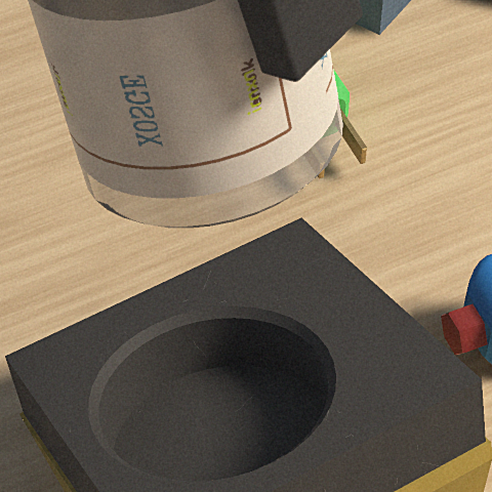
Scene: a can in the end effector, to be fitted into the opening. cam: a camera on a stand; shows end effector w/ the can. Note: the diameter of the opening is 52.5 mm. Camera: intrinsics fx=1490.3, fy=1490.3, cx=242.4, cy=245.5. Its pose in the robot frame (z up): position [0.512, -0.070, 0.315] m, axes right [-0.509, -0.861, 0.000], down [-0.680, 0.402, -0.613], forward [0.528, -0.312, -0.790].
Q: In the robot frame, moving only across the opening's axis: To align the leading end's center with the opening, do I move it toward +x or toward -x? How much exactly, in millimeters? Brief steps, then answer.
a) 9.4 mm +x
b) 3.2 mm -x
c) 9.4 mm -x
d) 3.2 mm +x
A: Move to the right ≈ -10.4 mm, along [-0.35, -0.93, 0.10]
Move further from the camera ≈ 6.5 mm, along [0.89, -0.36, -0.26]
x: -10.4 × -0.35 + 6.5 × 0.89 = 9.4 mm
Final answer: a

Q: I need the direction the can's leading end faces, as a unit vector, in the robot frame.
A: [-0.30, -0.04, -0.95]

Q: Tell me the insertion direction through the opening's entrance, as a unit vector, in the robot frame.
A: [-0.28, 0.00, -0.96]

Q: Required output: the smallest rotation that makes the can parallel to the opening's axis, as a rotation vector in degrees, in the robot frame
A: [2, -1, -1]

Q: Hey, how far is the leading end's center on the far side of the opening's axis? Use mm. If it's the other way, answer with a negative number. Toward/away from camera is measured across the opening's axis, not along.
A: -6.5

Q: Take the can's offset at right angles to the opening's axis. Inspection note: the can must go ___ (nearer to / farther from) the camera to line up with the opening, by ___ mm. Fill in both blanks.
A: Farther from, 6.5 mm

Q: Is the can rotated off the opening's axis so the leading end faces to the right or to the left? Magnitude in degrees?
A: right, 3°
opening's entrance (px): (211, 388)
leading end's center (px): (214, 152)
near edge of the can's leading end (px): (230, 222)
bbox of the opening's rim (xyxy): [97, 311, 326, 474]
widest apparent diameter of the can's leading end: 242 px
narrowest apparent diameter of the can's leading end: 134 px
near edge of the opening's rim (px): (226, 471)
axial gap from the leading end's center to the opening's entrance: 66.6 mm
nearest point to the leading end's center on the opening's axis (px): (158, 145)
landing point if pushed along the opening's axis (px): (260, 398)
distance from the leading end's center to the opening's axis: 12.2 mm
